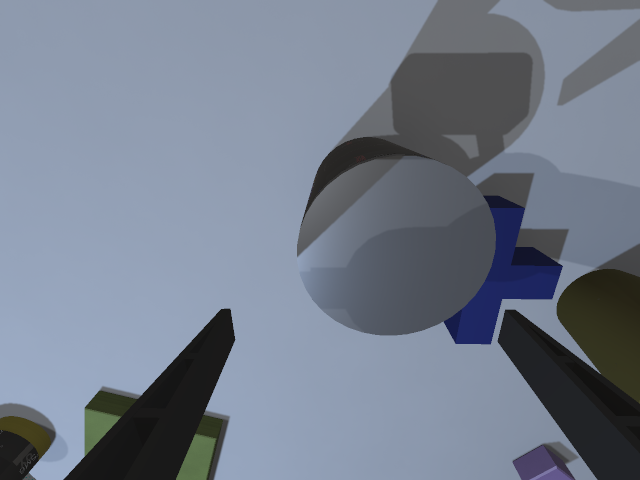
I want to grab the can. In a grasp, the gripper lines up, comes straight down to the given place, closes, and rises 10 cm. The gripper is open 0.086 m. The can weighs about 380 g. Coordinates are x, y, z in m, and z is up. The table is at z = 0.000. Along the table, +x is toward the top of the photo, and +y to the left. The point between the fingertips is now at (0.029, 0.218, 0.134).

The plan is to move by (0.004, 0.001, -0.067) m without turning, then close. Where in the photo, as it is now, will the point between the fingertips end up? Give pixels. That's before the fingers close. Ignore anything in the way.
(351, 238)

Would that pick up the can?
No
